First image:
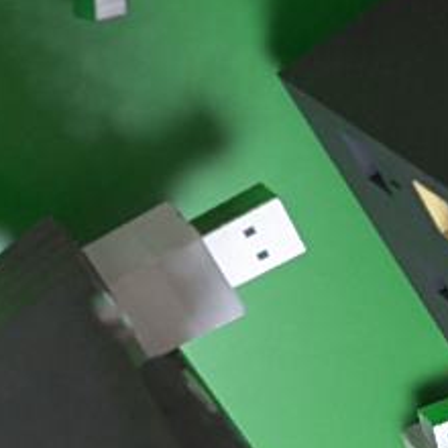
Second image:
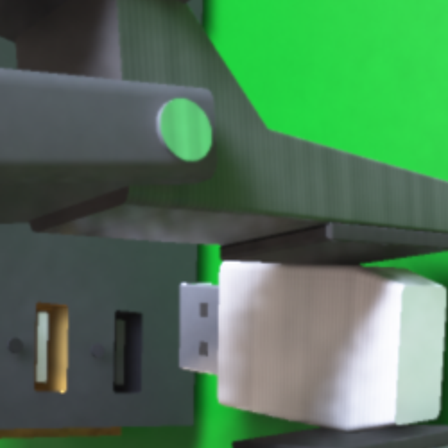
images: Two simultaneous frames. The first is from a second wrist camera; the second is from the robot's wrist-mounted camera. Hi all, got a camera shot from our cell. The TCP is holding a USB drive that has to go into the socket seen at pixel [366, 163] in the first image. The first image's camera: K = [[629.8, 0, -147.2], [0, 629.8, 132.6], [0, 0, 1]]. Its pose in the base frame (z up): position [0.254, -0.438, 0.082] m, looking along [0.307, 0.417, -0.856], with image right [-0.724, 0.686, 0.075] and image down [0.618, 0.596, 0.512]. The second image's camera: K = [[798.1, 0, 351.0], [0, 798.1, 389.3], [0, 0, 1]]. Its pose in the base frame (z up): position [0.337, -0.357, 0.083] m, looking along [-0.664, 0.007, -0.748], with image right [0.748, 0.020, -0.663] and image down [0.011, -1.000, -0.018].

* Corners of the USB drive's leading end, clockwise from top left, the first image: (260, 180), (279, 196), (307, 250), (288, 233)
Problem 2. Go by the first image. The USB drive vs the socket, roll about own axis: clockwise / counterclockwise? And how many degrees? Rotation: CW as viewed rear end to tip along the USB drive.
Counterclockwise, 5.6 degrees
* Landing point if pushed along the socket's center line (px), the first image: (360, 168)
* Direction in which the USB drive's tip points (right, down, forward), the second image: [-0.74, -0.13, 0.66]
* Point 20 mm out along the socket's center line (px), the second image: (212, 349)
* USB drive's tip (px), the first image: (284, 215)
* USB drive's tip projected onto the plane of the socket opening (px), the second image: (144, 329)
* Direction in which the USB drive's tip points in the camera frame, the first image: [0.80, -0.54, -0.25]
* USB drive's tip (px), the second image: (191, 325)
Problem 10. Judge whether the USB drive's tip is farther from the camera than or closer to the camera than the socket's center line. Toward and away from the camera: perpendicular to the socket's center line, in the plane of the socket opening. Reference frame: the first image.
Farther
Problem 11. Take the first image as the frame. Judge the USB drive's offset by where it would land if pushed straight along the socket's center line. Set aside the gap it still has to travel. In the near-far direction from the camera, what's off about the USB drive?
It's too far from the camera.
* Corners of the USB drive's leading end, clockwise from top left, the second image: (179, 283), (205, 284), (203, 366), (178, 368)
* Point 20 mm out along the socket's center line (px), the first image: (234, 245)
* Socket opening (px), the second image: (128, 352)
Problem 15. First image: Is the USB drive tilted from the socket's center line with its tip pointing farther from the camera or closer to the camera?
Farther
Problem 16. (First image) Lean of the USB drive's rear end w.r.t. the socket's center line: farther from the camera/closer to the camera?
Closer
